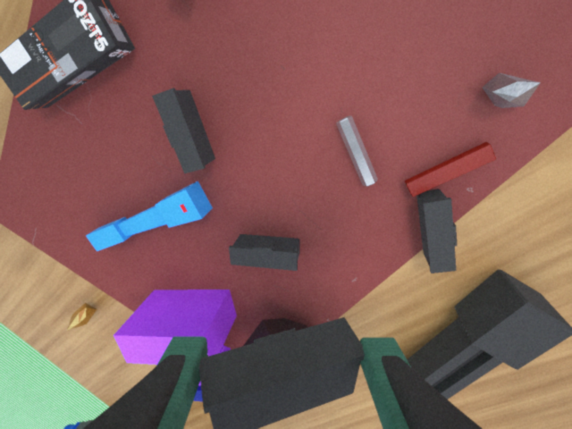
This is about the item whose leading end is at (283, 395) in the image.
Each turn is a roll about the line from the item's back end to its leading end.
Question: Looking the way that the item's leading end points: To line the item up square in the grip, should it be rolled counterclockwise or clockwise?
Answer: clockwise
